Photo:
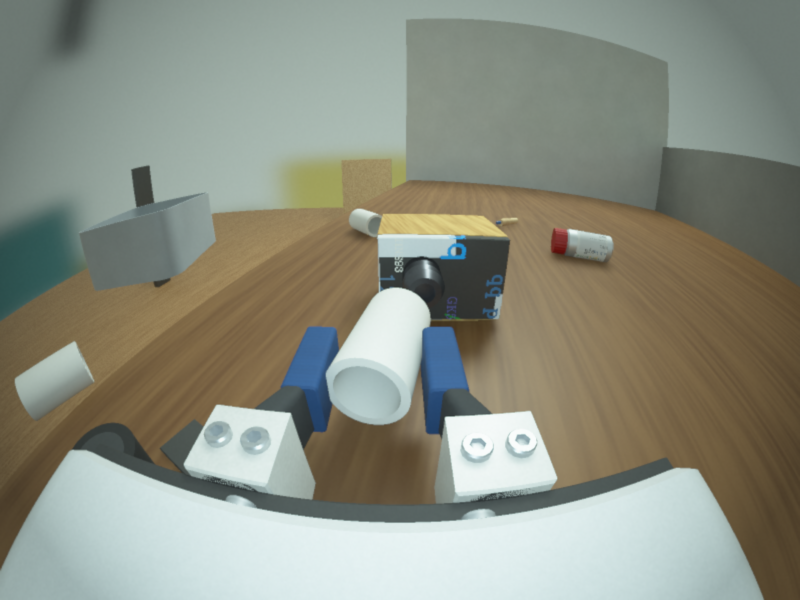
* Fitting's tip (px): (424, 293)
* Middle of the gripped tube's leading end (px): (398, 317)
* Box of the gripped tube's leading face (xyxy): [368, 287, 430, 343]
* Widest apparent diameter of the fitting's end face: 34 px
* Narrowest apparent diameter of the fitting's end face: 31 px
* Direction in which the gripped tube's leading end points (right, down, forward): [0.20, -0.43, 0.88]
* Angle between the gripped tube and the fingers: 11 degrees
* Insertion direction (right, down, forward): [0.00, -0.45, 0.89]

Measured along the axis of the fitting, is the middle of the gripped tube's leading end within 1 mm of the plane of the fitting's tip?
No
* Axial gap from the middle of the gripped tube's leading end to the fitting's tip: 0.0157 m
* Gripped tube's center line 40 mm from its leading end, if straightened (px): (398, 393)
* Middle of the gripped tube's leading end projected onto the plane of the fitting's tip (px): (398, 298)

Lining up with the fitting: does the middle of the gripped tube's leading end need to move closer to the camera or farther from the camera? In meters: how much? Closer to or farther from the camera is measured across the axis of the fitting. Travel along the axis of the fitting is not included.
Closer, 0.0011 m

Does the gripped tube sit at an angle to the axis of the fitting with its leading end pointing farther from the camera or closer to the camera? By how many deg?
Farther, 1 degree

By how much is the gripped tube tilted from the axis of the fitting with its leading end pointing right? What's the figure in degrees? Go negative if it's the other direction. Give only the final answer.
11

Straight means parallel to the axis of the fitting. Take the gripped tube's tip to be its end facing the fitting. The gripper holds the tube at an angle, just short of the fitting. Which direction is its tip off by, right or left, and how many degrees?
Right, 11 degrees
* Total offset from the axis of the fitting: 0.0108 m
